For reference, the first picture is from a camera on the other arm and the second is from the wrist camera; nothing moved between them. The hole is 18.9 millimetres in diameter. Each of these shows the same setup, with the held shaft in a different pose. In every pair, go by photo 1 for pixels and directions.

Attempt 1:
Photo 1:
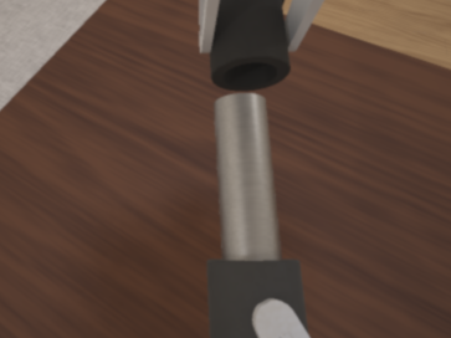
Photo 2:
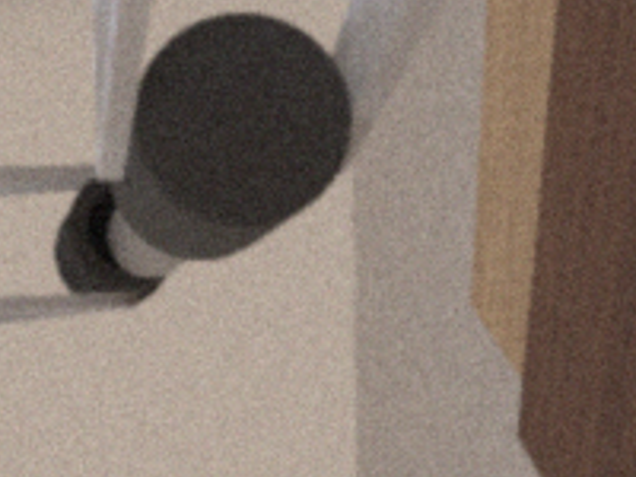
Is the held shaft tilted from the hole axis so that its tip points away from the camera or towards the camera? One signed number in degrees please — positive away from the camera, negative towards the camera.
0

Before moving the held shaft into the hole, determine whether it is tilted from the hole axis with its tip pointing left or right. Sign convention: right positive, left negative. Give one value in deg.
0

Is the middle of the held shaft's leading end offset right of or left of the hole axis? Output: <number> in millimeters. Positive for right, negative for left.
-4.4

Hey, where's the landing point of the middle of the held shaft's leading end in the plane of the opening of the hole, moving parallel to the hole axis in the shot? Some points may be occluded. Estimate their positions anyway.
(237, 80)

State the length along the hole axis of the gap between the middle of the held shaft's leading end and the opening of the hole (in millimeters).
8.9 mm

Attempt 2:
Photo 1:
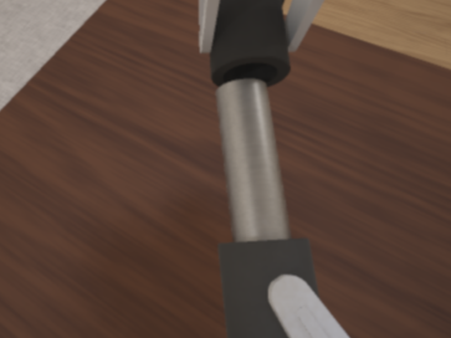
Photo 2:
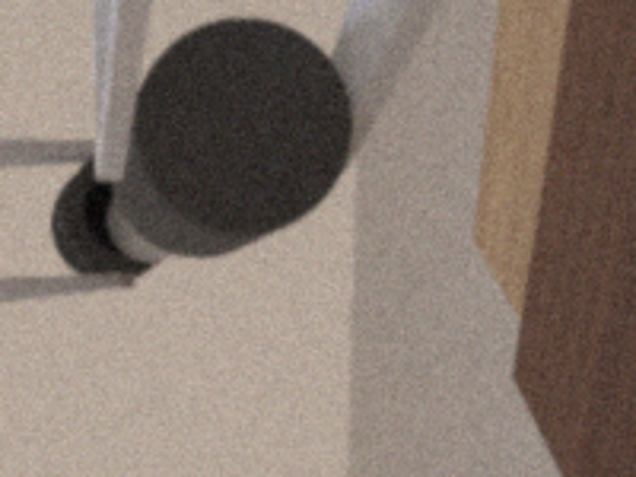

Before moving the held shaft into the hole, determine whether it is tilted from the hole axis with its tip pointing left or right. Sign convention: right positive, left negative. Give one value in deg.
-3

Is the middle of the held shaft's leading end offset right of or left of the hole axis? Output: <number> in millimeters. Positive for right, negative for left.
-3.6

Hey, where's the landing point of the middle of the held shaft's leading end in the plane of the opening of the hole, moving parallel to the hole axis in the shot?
(240, 81)

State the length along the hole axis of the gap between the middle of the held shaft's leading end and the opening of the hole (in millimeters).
3.4 mm

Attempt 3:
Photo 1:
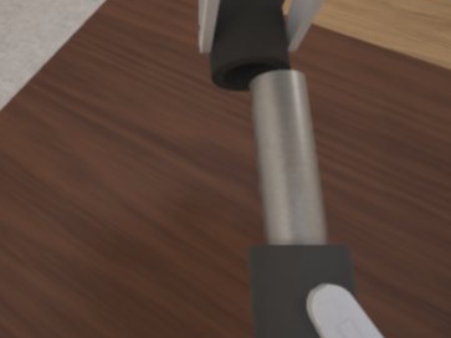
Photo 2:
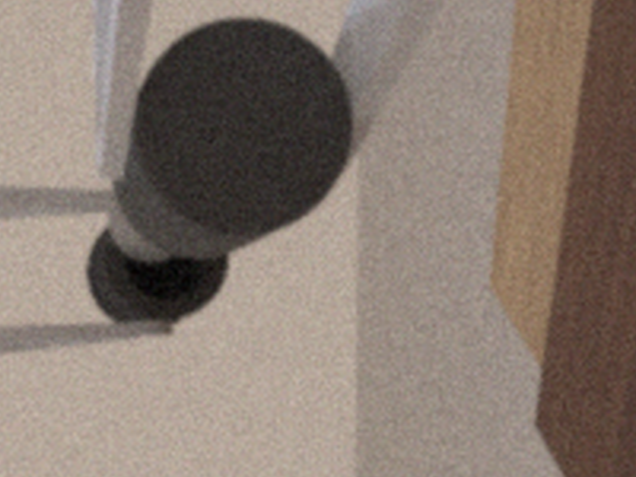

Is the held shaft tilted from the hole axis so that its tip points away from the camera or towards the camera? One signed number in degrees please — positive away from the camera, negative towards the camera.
0

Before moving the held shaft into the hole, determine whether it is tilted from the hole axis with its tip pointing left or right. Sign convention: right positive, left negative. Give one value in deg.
0

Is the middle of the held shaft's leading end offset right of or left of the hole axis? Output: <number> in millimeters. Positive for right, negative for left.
8.6

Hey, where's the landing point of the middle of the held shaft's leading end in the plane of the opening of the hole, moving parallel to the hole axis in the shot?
(275, 69)

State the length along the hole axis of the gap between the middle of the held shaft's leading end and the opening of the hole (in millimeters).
4.7 mm

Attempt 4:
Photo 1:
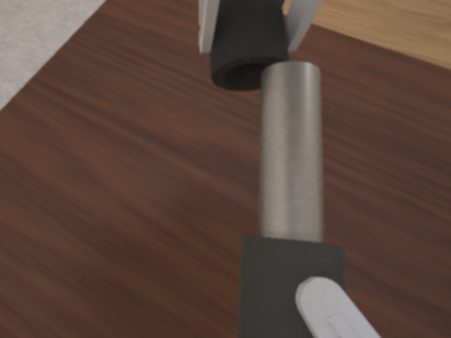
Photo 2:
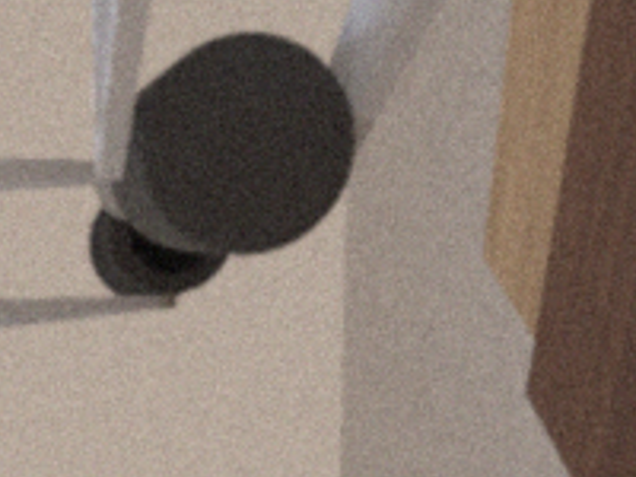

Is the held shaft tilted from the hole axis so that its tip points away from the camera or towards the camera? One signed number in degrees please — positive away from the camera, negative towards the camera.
0

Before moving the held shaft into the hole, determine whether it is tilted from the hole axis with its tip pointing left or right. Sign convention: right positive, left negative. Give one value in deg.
6

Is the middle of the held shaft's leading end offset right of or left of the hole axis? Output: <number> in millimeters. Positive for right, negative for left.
12.9

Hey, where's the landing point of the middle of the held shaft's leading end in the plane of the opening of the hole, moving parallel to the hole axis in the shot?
(288, 63)

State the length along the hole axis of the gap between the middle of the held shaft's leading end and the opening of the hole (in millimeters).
3.7 mm
